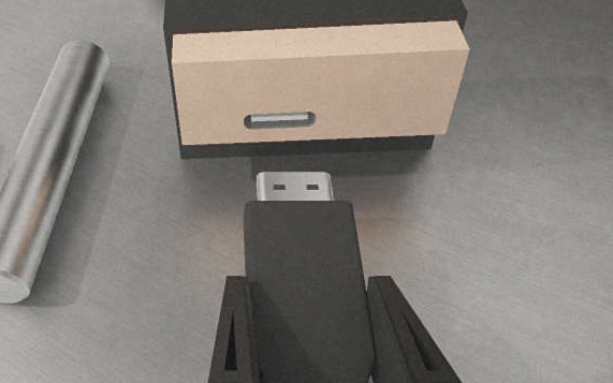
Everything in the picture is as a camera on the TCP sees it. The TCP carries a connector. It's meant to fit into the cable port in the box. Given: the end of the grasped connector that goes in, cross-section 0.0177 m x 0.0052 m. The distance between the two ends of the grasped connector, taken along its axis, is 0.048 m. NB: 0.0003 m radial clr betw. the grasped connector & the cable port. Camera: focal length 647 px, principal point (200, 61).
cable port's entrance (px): (279, 120)
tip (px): (293, 176)
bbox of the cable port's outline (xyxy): [243, 111, 316, 129]
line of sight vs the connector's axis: 61°
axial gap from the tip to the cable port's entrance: 13.7 mm
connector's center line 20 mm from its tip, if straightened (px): (302, 250)
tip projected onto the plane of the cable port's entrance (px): (287, 133)
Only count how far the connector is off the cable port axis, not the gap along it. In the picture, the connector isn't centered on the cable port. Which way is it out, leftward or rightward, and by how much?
Rightward, 1.5 mm
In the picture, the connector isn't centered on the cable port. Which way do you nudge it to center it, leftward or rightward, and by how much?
Leftward, 1.5 mm
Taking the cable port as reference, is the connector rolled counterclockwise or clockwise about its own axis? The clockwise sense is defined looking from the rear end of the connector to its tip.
clockwise
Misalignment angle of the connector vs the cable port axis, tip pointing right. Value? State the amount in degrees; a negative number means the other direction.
1
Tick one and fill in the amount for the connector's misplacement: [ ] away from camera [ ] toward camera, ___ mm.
Away from camera, 5.4 mm
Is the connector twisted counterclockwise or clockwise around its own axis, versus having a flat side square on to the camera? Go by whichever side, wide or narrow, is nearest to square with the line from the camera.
clockwise
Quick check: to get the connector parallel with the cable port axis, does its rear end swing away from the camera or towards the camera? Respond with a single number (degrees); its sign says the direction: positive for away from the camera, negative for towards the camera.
-8
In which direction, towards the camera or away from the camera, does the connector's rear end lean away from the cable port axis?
away
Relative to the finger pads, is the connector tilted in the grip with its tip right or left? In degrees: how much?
0°
